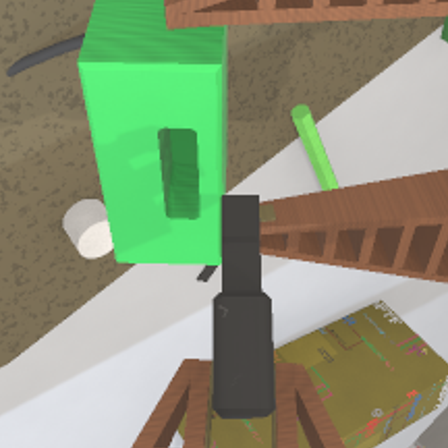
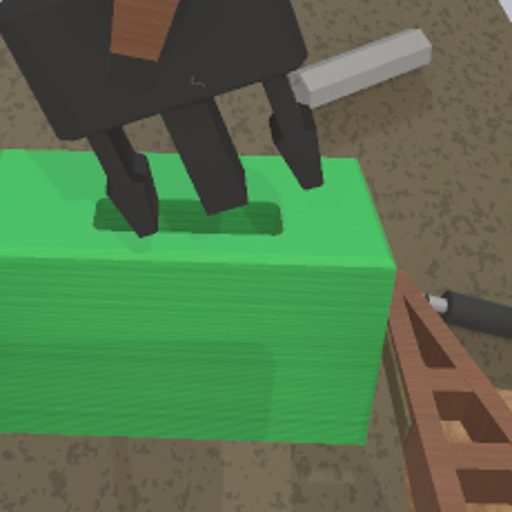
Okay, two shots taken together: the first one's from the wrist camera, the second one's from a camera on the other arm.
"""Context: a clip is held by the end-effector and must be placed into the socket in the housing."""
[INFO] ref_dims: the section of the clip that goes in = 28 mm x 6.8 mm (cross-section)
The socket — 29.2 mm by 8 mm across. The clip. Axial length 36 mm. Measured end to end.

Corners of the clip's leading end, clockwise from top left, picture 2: x=140, y=204, x=315, y=152, x=324, y=185, x=138, y=238
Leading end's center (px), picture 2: x=227, y=195
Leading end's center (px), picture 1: x=239, y=215
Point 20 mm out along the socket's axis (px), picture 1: x=172, y=254
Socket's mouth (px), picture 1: x=180, y=176

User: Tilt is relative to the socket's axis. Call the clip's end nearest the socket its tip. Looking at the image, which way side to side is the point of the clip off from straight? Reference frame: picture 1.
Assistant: Left

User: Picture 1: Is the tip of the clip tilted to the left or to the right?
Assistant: The tip is tilted to the left.
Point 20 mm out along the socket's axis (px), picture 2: x=191, y=104

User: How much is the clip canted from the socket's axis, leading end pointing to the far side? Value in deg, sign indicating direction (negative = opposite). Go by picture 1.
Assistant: -22

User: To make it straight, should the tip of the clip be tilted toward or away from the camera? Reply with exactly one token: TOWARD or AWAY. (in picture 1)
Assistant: AWAY
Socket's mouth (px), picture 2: x=187, y=215
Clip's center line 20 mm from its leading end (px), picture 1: x=241, y=321
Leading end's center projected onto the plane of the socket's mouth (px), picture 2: x=223, y=276
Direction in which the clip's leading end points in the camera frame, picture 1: [-0.01, -0.92, 0.40]

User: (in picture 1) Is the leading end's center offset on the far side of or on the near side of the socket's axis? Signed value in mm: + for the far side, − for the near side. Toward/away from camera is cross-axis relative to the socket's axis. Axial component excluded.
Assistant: -5.7

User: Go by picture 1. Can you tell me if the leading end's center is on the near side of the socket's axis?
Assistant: Yes

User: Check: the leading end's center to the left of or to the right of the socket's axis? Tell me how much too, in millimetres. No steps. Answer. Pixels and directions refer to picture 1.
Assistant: 12.5 mm right

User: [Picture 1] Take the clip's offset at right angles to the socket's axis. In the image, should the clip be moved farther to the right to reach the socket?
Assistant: No
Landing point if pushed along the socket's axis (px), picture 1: x=240, y=162

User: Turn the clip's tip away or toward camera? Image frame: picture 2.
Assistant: toward

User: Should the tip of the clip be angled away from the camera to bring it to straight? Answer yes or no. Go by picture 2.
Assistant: no
